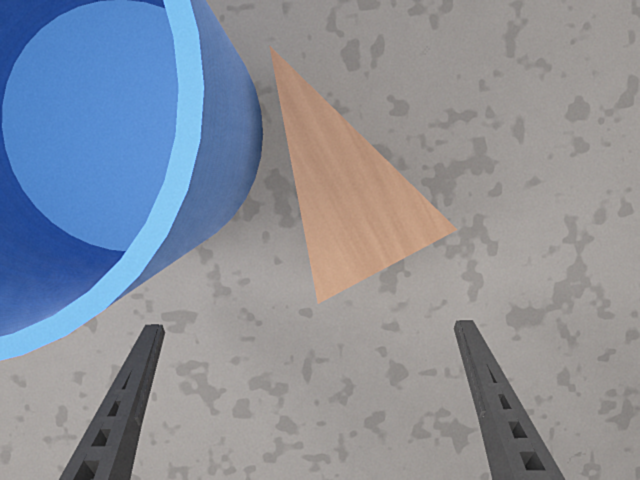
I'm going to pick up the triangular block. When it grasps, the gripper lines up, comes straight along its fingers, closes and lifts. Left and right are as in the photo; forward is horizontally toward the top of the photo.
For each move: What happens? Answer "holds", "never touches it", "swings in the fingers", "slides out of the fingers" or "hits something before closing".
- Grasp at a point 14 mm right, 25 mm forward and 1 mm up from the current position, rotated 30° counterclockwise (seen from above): holds
